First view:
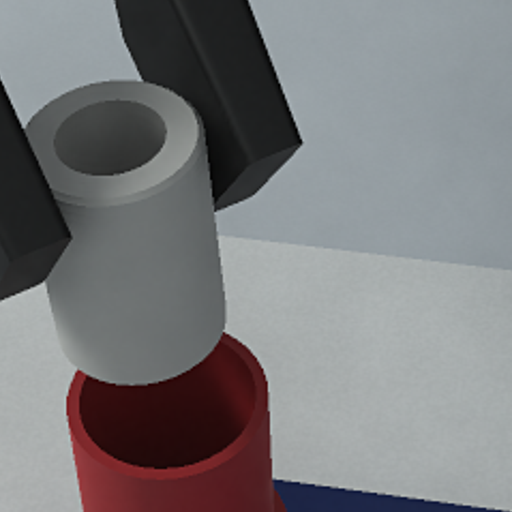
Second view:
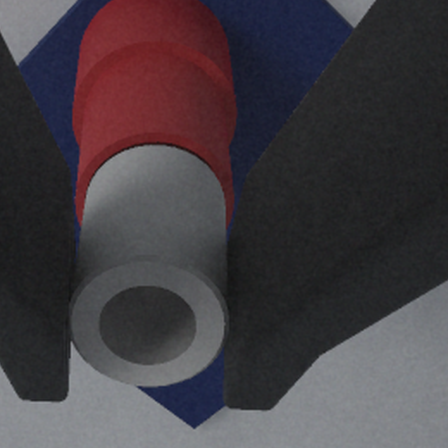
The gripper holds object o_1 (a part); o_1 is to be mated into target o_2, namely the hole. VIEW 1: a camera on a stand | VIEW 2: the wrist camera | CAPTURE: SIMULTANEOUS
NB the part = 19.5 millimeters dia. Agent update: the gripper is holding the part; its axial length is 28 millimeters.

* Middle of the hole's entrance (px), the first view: (167, 397)
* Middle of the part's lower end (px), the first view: (141, 319)
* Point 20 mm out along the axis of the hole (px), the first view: (155, 279)
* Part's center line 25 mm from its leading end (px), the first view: (114, 160)
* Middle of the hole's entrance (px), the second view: (154, 204)
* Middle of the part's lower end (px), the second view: (154, 208)
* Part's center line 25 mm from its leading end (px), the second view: (148, 310)
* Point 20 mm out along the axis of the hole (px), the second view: (154, 280)
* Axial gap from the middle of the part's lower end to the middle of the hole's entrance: 9.1 mm
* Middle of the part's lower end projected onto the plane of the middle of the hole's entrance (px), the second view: (154, 175)
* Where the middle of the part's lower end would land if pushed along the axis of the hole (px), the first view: (148, 371)

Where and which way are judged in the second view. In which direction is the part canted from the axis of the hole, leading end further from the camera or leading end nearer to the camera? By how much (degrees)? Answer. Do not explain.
Further, 1°

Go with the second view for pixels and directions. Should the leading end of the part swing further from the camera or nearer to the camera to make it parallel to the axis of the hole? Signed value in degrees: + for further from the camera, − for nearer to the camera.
-1

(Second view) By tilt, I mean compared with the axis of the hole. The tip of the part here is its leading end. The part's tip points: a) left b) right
b

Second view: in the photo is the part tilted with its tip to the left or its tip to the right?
right

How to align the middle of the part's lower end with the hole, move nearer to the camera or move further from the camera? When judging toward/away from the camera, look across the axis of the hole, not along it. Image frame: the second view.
Further

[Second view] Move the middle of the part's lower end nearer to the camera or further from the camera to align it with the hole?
Further

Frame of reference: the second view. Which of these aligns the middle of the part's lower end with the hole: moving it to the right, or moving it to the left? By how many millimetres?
Left, 0.1 mm

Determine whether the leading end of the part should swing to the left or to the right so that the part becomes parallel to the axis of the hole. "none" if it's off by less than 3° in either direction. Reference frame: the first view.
none

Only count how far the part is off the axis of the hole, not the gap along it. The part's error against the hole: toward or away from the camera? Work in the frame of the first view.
Away

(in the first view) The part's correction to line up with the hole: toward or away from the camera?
Toward
